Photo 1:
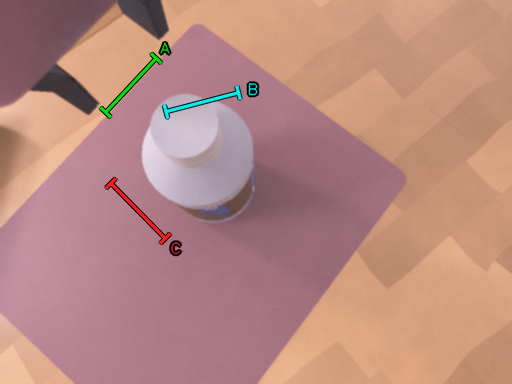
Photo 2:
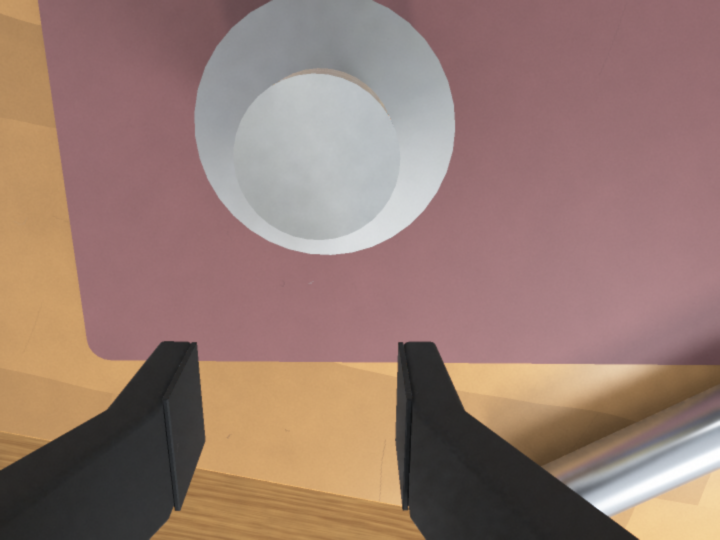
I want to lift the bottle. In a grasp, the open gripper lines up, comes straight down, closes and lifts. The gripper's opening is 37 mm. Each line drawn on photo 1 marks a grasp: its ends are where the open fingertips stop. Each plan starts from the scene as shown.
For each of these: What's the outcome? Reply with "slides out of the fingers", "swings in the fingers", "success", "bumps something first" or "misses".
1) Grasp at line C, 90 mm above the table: misses
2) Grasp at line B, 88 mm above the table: bumps something first
